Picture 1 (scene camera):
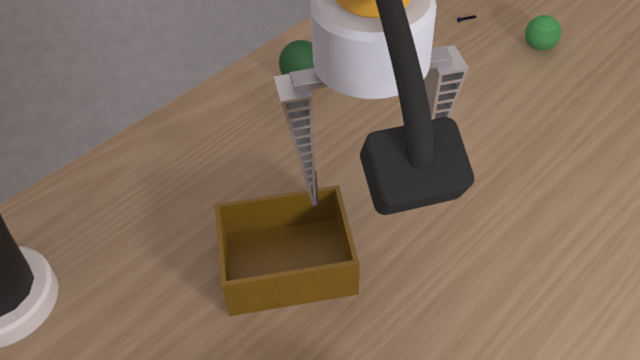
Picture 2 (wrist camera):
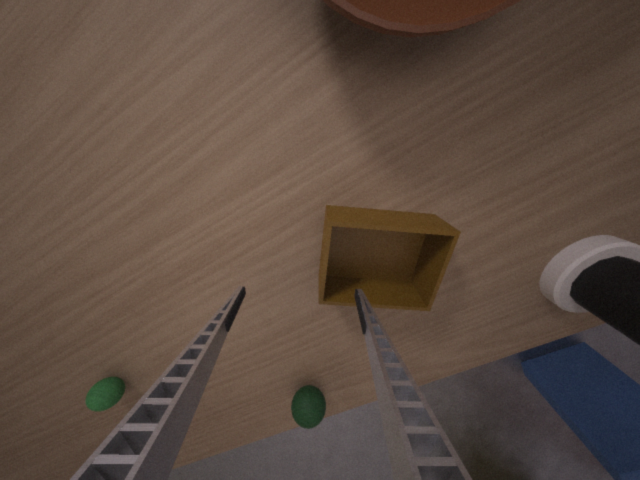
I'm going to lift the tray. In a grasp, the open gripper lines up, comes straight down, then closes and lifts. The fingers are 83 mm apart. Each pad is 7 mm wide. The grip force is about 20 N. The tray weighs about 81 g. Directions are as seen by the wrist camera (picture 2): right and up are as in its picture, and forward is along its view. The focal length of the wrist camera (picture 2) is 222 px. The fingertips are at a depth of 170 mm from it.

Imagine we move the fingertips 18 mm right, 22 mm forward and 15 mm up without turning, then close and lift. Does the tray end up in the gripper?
No

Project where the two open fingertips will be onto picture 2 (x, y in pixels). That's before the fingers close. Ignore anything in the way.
(274, 266) and (371, 269)

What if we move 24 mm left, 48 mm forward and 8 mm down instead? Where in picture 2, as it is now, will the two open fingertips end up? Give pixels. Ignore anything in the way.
(237, 286) and (322, 288)

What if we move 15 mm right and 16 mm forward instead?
(269, 285) and (369, 288)
